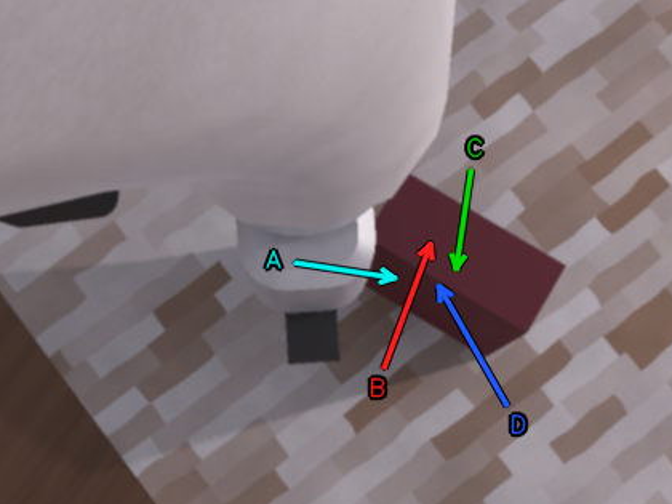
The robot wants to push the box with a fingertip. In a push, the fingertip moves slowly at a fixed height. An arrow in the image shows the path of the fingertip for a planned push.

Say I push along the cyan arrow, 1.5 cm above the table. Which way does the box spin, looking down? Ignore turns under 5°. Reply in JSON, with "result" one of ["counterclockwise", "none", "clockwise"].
{"result": "none"}
